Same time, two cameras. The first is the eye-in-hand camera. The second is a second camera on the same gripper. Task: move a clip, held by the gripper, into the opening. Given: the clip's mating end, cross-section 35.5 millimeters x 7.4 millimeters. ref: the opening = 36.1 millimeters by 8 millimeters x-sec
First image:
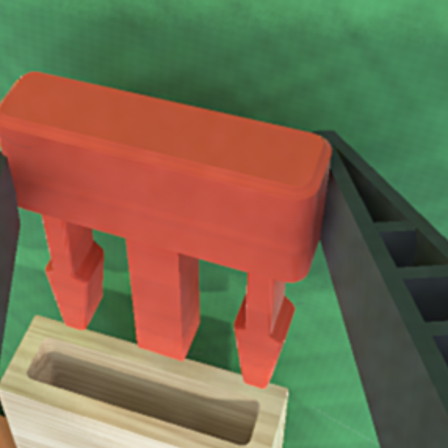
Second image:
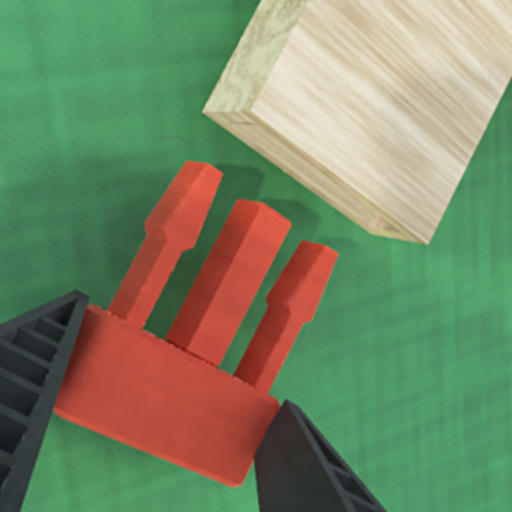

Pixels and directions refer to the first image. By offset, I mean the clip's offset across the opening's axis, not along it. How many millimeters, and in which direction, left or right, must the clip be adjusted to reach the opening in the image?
5 mm, left
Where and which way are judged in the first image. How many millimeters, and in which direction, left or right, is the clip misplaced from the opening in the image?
5 mm, right
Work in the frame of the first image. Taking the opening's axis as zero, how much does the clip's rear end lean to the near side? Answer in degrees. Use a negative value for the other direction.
0
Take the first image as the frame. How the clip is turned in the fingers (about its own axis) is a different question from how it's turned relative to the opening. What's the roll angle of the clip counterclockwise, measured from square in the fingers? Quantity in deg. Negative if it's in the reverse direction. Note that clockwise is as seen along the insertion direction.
-24
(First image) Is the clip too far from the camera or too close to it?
Too far from the camera, by 4 mm.
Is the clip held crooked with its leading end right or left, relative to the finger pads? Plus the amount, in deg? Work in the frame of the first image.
0 degrees
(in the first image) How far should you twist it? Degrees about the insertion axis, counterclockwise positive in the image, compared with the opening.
+2
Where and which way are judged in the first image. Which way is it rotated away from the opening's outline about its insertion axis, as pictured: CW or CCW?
CW
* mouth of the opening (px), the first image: [140, 388]
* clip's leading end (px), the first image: [169, 336]
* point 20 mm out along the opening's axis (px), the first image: [132, 314]
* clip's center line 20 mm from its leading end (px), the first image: [164, 254]
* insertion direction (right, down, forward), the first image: [0.07, 0.70, 0.71]
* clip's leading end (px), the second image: [265, 209]
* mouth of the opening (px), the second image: [318, 180]
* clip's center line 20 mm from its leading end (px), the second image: [210, 314]
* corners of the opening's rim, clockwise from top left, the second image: [226, 122], [254, 122], [403, 233], [371, 227]
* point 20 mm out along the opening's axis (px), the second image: [263, 287]
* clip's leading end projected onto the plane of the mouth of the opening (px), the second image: [286, 169]
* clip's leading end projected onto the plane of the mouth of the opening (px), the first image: [171, 363]
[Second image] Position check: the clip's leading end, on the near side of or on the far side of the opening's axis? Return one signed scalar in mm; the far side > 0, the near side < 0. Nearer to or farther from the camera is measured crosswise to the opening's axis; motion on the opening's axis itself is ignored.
3
